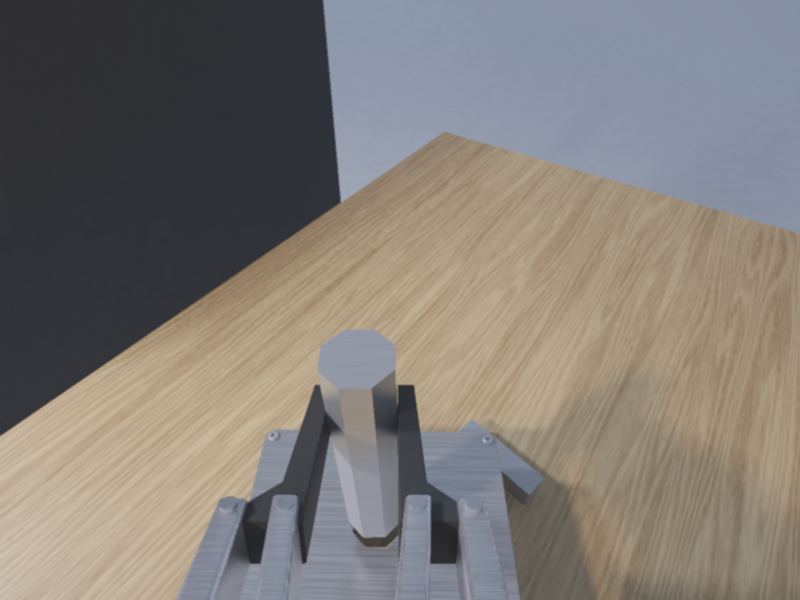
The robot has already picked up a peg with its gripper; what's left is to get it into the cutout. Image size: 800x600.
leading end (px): x=375, y=510
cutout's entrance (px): x=377, y=521
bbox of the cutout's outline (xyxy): [352, 497, 401, 546]
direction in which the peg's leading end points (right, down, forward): [0.02, 0.73, 0.68]
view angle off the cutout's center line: 22.4°
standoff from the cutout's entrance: 22.4 mm
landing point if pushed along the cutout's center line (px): x=376, y=529
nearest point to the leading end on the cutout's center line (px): x=375, y=502
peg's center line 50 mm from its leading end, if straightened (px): x=371, y=458
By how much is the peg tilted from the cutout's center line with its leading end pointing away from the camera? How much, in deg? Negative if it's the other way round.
-0.2
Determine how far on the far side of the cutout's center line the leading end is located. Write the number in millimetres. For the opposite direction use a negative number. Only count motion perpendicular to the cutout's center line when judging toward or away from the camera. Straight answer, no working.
-4.0
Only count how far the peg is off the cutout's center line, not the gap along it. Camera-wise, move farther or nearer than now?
Farther
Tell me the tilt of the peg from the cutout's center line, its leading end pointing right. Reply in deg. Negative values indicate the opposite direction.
1.3
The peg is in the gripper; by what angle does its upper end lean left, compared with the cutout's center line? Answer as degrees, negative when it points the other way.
1.3
